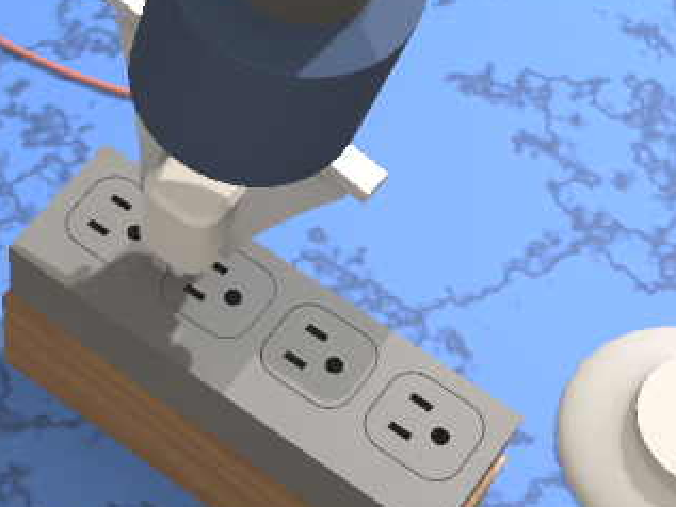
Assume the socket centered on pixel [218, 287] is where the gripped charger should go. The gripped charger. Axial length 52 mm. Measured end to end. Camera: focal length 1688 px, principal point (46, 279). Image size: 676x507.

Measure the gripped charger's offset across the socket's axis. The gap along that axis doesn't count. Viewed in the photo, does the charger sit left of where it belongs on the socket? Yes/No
Yes
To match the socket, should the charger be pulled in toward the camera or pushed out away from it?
Pulled in
